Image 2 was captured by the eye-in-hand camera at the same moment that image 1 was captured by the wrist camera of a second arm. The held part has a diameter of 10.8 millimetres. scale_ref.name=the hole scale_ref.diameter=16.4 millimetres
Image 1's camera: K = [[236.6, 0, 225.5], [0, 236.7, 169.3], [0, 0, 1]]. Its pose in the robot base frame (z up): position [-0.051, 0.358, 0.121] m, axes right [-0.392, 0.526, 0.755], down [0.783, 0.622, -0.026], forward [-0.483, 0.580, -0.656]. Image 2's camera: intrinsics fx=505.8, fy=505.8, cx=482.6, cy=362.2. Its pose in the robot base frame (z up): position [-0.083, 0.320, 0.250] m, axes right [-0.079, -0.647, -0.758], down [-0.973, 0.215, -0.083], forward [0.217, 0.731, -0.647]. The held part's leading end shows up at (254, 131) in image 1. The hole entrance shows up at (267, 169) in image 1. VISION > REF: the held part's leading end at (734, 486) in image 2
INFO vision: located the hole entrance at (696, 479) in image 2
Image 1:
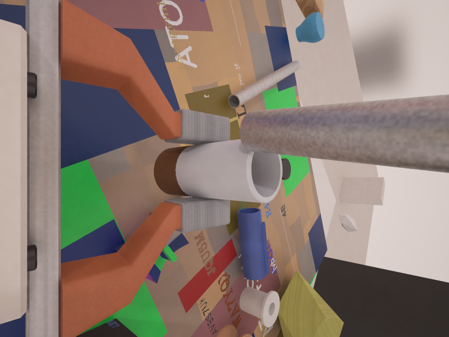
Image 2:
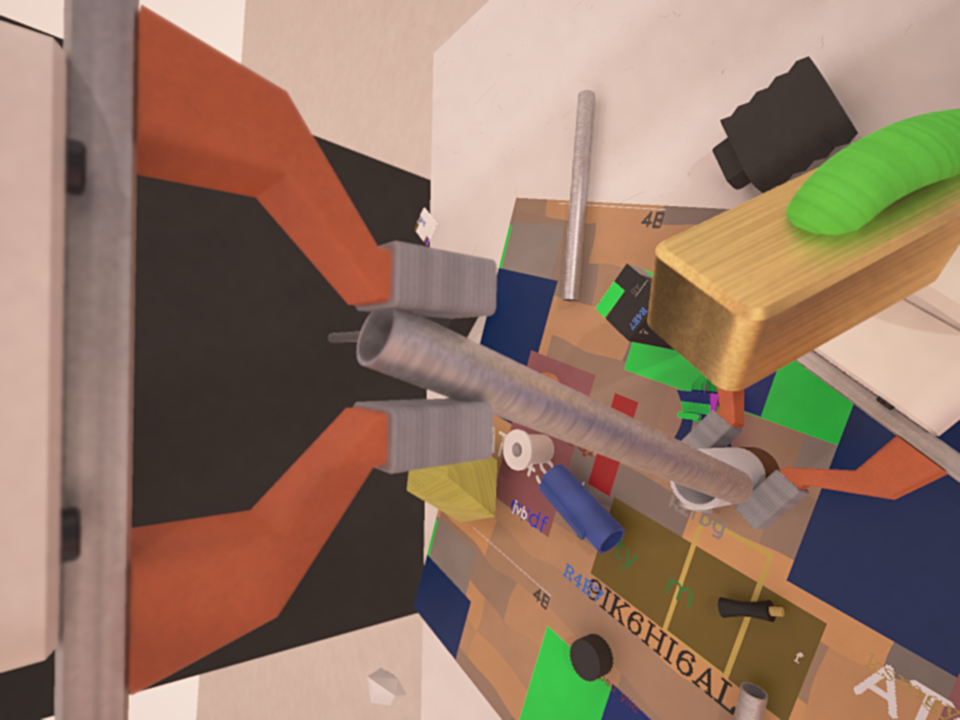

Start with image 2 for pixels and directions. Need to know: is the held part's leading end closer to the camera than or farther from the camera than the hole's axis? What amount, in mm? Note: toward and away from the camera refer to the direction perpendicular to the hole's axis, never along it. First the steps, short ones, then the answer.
Image 2: tip at (734, 486), hole at (696, 479)
Image 1: tip at (254, 131), hole at (267, 169)
Let g be the gap along the axis, d the offset away from image 2's camera, and s the offset downward in image 2
s ≈ 3.8 mm
In image 2 it looks -10.6 mm out along the axis: 0.46 g + 0.89 d - 0.02 s = -10.6
In image 1 it looks -3.0 mm out along the axis: 0.86 g + 0.43 d + 0.29 s = -3.0
Solving: g = 1.5 mm, d = -12.6 mm
Final answer: 12.6 mm closer
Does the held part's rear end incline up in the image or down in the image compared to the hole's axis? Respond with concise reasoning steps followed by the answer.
Tip at (734, 486)
50 mm back along its center line: (651, 450)
If it were straight, that would be at (645, 499)
The difference has a component of 47.8 px up in the image
At about 4.14 px/mm, that's 47.8 / 4.14 = 11.5 mm
Its rear end leans asin(11.5 / 50) = 13° that way, so its tip points down in the image
Final answer: up
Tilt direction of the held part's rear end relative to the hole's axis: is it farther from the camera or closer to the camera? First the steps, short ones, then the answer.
Tip at (734, 486)
50 mm back along its center line: (651, 450)
If it were straight, that would be at (645, 499)
The difference has a component of 12.8 px closer to the camera
At about 3.51 px/mm, that's 12.8 / 3.51 = 3.6 mm
Its rear end leans asin(3.6 / 50) = 4° that way, so its tip points farther from the camera
Final answer: closer
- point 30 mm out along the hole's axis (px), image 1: (389, 167)
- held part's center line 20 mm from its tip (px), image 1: (325, 132)
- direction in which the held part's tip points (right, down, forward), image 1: [-0.61, -0.14, 0.78]
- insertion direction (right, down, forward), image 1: [-0.75, 0.02, 0.66]
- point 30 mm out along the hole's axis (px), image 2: (646, 484)
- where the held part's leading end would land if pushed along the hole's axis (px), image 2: (736, 486)
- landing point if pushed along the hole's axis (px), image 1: (250, 132)
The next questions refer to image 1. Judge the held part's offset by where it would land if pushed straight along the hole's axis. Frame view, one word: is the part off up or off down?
up
